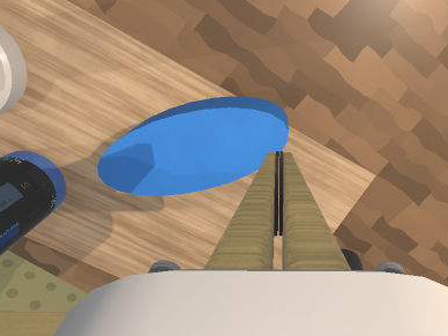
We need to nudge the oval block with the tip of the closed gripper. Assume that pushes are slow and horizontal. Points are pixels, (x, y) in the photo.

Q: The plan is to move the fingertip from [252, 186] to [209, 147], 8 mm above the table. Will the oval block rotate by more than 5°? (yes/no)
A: no
